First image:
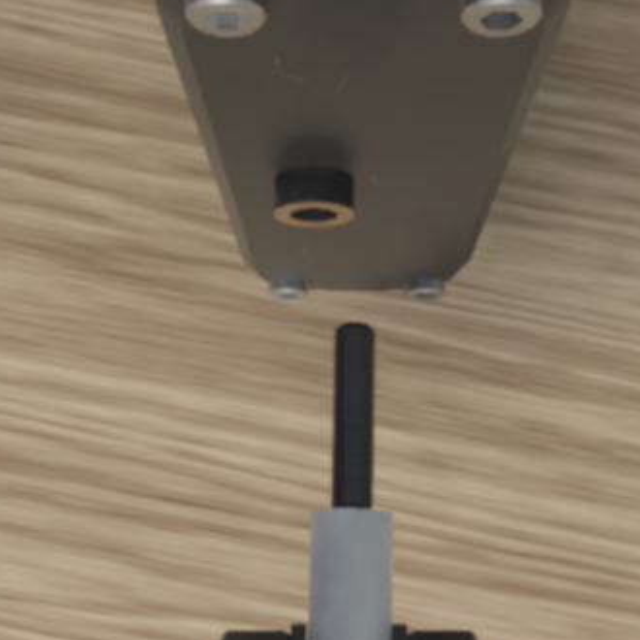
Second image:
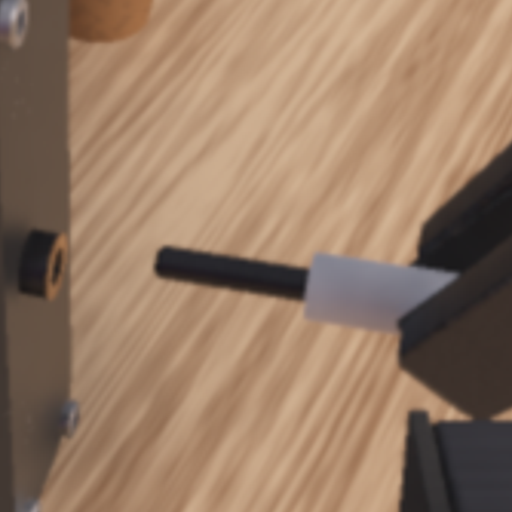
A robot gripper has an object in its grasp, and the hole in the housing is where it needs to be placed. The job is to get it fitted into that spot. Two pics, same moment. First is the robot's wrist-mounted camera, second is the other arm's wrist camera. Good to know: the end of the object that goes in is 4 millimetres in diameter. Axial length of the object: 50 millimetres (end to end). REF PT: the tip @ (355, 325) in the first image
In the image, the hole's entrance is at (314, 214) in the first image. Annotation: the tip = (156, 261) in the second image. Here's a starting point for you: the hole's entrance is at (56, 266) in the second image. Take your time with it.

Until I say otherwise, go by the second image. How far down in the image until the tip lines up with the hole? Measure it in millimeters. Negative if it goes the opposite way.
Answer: 3

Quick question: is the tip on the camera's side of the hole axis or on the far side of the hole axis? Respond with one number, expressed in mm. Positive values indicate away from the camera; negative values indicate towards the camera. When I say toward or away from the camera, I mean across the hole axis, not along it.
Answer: 3

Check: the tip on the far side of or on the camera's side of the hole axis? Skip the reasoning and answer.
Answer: Far side

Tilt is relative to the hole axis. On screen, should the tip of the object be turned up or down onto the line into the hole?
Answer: up

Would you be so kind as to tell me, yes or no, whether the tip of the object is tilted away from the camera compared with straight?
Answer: Yes

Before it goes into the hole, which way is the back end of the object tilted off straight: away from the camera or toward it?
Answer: The back end is tilted 3° toward the camera.
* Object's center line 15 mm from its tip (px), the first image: (352, 481)
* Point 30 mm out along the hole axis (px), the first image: (313, 526)
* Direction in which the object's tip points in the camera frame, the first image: [0.02, -0.99, 0.11]
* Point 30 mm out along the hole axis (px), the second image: (314, 316)
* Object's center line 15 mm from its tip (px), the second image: (284, 281)
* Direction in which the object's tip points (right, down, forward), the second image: [-0.97, -0.16, 0.20]
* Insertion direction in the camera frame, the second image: [-0.97, -0.18, 0.15]
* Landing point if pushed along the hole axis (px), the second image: (66, 243)
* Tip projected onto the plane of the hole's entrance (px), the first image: (355, 214)

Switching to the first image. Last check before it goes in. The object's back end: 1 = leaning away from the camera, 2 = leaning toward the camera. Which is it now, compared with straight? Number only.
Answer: 2

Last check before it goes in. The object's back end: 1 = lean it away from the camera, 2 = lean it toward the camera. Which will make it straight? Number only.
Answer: 1
